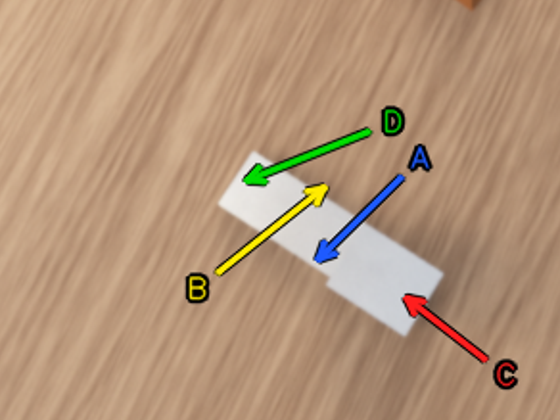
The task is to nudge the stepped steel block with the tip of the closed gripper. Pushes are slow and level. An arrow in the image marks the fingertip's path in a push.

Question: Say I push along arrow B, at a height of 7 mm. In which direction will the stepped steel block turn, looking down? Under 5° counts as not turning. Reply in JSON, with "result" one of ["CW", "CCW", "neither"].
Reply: {"result": "CW"}
